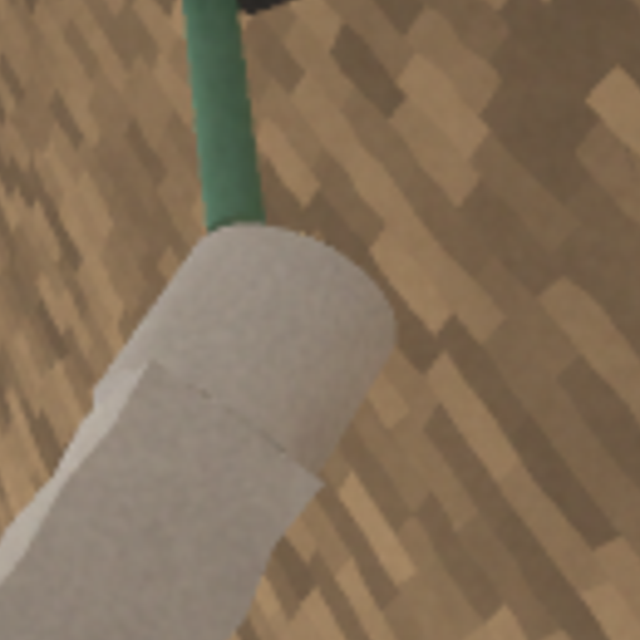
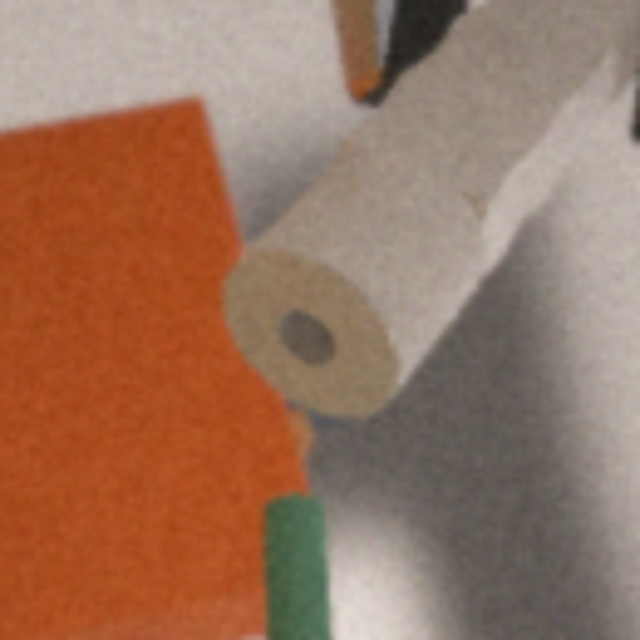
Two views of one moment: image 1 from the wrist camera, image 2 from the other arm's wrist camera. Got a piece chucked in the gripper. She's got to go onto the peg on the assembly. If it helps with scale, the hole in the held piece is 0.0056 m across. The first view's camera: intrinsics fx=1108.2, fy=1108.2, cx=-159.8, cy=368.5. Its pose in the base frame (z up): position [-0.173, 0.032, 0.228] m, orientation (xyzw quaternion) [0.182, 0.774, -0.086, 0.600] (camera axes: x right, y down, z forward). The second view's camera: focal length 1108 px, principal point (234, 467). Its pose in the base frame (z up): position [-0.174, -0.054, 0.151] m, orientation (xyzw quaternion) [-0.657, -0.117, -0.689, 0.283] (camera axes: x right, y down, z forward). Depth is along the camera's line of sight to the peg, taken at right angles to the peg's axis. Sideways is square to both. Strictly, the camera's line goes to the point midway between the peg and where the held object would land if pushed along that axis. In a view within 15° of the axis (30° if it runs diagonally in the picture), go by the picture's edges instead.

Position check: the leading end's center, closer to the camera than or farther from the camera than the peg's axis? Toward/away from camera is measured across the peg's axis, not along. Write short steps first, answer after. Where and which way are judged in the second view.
The second view: leading end at (306, 339), peg at (293, 509)
The first view: leading end at (289, 300), peg at (236, 229)
Let g be the gap along the axis, d the offset away from the second view's camera, and s the offset to the right in the second view
s ≈ 1.9 mm
In the second view it looks 13.9 mm out along the axis: 0.86 g - 0.51 d + 0.01 s = 13.9
In the first view it looks 6.2 mm out along the axis: 0.87 g + 0.4 d - 0.3 s = 6.2
Solving: g = 11.4 mm, d = -7.9 mm
Answer: Closer

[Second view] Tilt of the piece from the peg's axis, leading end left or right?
Left

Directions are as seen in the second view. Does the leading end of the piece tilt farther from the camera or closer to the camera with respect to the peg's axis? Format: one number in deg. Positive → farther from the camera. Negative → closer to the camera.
-9

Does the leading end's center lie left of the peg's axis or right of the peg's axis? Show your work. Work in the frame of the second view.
Leading end at (306, 339), peg at (293, 509)
Gap along the axis ≈ 11.4 mm
Pushed straight on, it lands at (314, 455)
Its miss has a component of 23.4 px right
Scale that way ≈ 12.59 px/mm
Offset = 23.4 / 12.59 = 1.9 mm
Answer: Right
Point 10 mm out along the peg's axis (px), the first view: (247, 328)
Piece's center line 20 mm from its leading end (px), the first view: (164, 491)
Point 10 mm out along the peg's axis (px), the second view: (288, 411)
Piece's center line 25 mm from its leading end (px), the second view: (443, 181)
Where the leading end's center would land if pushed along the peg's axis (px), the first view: (272, 179)

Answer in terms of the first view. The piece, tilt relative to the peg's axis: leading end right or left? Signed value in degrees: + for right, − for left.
+31

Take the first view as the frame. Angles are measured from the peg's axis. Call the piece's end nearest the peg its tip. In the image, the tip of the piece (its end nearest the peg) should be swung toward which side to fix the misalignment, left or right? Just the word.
left
